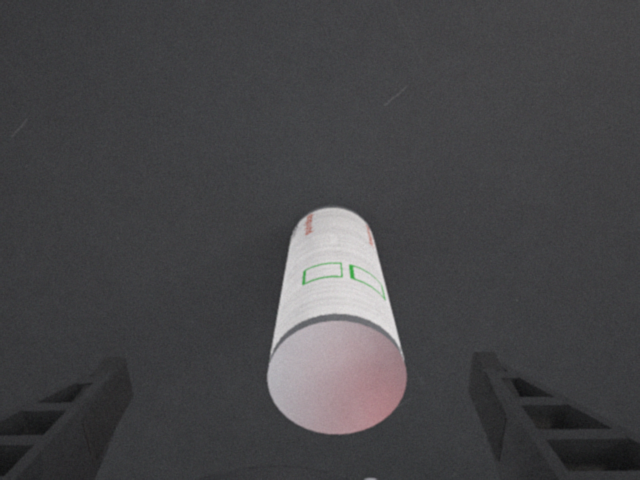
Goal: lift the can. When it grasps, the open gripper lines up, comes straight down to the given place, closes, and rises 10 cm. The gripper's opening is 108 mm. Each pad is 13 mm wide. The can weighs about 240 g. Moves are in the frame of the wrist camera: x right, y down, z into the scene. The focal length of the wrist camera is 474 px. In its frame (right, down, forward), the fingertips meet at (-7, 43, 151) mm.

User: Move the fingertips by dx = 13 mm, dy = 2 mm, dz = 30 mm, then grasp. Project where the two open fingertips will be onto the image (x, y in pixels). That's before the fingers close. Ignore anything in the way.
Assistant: (195, 359) and (478, 355)

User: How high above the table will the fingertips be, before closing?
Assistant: 131 mm

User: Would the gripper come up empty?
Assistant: No.
